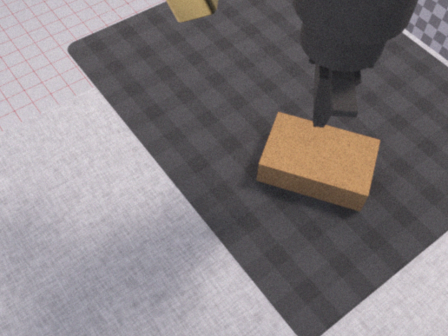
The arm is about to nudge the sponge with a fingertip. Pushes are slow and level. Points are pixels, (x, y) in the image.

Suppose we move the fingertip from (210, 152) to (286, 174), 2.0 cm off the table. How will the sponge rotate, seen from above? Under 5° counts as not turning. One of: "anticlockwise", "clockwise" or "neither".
anticlockwise
